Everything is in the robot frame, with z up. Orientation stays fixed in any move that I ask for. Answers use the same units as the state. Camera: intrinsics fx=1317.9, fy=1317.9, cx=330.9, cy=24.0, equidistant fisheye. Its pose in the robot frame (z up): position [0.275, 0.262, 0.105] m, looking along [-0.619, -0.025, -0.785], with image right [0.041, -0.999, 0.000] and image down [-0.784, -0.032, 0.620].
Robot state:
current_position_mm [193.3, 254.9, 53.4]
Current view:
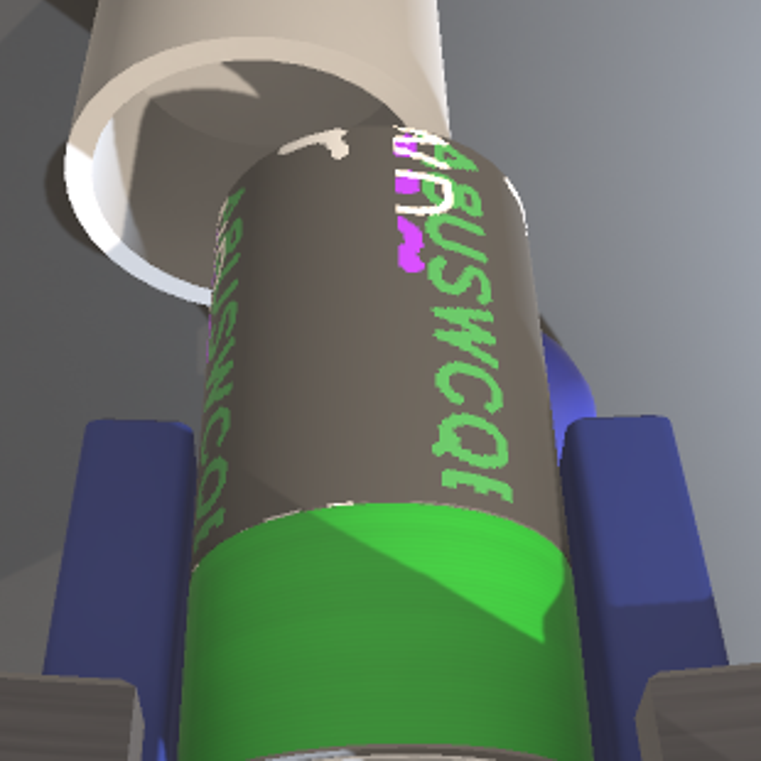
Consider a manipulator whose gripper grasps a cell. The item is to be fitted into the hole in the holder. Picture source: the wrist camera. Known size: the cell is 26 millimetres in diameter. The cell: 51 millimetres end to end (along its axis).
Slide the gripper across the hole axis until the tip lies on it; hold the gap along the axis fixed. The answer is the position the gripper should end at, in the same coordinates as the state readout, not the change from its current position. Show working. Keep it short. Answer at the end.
Now at [193.3, 254.9, 53.4]
Move by [2.0, 9.7, 0.0]
x: 193.3 + 2.0 = 195.3
y: 254.9 + 9.7 = 264.6
z: 53.4 + 0.0 = 53.4
Answer: [195.3, 264.6, 53.4]
